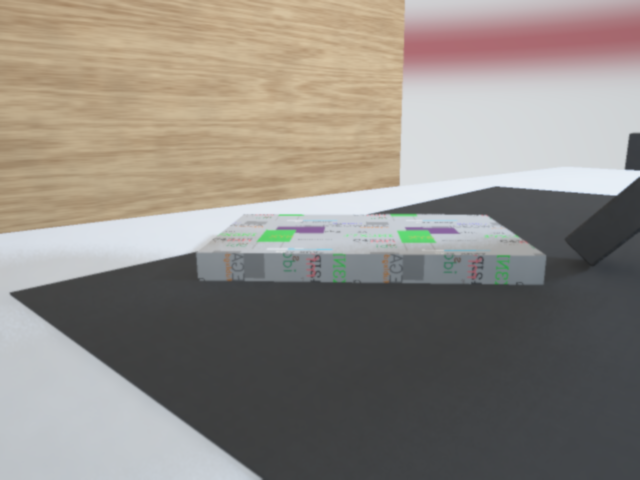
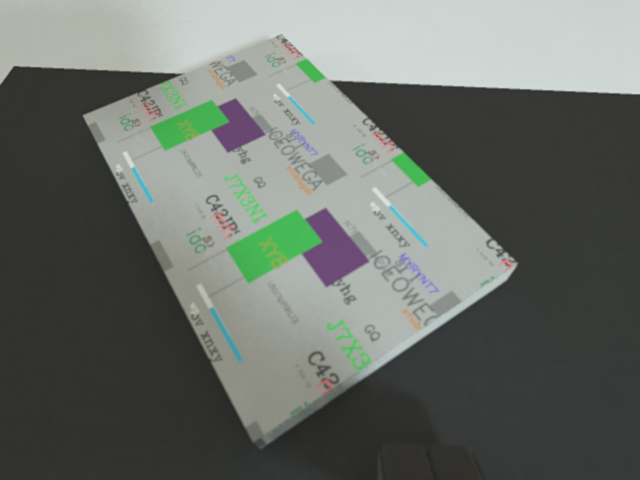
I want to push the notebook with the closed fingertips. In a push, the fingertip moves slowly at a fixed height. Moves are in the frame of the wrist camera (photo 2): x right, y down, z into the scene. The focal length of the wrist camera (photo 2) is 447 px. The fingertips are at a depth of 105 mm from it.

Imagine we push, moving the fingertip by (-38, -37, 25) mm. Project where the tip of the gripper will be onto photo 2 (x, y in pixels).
(271, 302)

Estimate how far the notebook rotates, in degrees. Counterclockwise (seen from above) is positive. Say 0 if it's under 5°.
-13
